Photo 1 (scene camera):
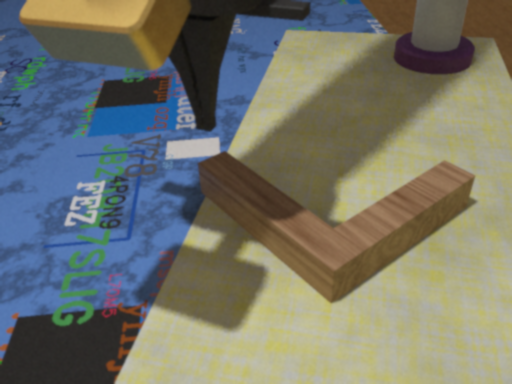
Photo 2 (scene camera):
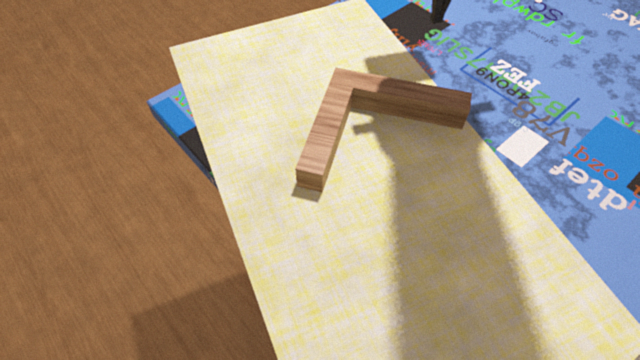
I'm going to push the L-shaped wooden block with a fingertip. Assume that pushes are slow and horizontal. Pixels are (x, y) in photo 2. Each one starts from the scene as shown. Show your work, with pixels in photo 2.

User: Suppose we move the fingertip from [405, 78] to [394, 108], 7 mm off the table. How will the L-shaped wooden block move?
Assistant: Center of mass: [367, 113]
Looking along the push, its line passes 25 mm left of the center of mass.
Pushing on the left turns it clockwise.
Answer: It slides, and turns clockwise by about 10° (seen from above).

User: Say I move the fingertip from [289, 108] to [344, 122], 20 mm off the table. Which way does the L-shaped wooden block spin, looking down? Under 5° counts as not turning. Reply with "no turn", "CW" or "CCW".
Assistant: Center of mass: [367, 113]
Looking along the push, its line passes 25 mm right of the center of mass.
Pushing on the right turns it counterclockwise.
Answer: CCW

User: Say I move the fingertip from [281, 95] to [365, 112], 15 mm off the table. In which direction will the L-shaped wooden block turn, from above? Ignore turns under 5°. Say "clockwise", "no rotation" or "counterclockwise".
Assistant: Center of mass: [367, 113]
Looking along the push, its line passes 2 mm left of the center of mass.
That leaves almost no lever to turn it.
Answer: no rotation

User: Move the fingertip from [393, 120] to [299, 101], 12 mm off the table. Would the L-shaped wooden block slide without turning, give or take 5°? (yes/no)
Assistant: Center of mass: [367, 113]
Looking along the push, its line passes 1 mm right of the center of mass.
That leaves almost no lever to turn it.
Answer: yes

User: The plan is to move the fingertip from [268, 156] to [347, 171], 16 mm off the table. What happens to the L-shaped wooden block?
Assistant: Center of mass: [367, 113]
Looking along the push, its line passes 80 mm right of the center of mass.
Pushing on the right turns it counterclockwise.
Answer: It slides, and turns counterclockwise by about 25° (seen from above).

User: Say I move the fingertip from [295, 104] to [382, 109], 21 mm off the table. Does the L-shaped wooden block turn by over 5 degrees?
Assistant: Center of mass: [367, 113]
Looking along the push, its line passes 1 mm left of the center of mass.
That leaves almost no lever to turn it.
Answer: No
